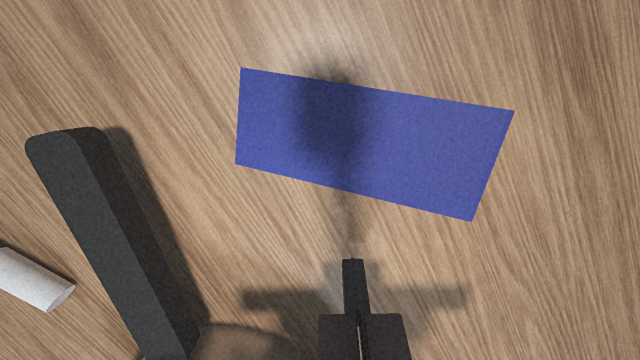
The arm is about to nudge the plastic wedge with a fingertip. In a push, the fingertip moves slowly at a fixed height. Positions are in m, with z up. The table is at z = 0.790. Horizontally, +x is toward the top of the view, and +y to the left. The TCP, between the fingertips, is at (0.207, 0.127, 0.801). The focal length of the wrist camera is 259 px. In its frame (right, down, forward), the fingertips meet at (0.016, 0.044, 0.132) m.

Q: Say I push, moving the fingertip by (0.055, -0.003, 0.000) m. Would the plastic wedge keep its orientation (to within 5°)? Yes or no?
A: No
